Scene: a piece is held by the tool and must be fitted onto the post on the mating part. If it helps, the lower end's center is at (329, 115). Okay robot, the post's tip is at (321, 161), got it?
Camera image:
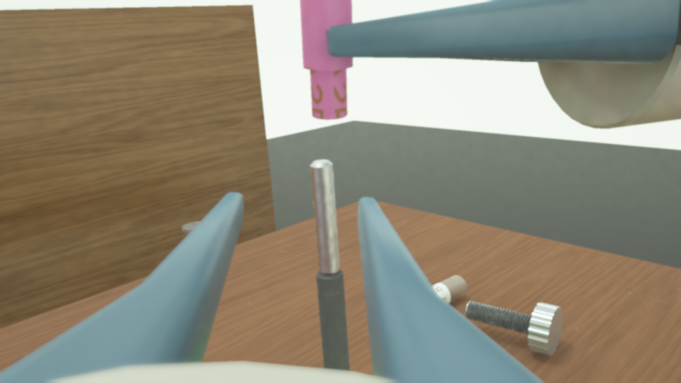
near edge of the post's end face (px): (321, 163)
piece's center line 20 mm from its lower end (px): (327, 47)
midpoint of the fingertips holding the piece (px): (319, 43)
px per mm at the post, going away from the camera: 0.7
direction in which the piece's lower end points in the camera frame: [0.03, 0.93, 0.37]
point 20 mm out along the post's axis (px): (316, 95)
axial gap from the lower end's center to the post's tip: 13.7 mm
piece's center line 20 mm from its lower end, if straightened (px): (325, 47)
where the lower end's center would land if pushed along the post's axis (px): (332, 160)
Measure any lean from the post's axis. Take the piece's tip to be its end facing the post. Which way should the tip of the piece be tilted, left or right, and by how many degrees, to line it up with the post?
Right, 2 degrees
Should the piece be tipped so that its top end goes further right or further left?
left
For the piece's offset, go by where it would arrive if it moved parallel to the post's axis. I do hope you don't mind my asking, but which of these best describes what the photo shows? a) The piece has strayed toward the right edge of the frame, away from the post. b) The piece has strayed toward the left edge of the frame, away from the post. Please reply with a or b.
a
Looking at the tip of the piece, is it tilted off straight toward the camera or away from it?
Away
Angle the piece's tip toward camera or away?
toward
